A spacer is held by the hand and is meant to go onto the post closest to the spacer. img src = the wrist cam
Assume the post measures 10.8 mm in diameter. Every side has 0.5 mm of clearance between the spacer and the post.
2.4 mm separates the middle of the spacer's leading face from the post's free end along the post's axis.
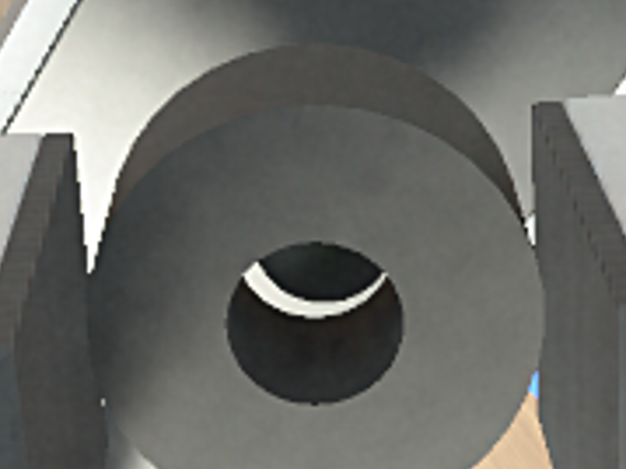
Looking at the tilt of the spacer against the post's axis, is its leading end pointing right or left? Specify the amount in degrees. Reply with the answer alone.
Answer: 1.3° right

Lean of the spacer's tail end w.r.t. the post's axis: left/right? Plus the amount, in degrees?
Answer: 1.3° left

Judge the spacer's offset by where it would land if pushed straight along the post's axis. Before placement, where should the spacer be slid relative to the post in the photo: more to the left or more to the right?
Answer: It should be slid more to the right.

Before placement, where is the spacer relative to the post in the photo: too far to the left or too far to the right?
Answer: It's too far to the left.

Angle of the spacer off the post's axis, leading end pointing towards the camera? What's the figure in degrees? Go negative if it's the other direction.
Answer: +0.1
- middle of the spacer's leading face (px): (314,242)
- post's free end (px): (324,237)
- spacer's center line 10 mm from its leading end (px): (315,295)
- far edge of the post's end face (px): (329,302)
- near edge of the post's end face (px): (319,169)
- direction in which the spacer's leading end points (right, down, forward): [-0.02, -0.35, 0.94]
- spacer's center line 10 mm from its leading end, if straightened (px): (318,295)
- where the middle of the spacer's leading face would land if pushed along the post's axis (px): (313,231)
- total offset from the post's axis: 0.0009 m
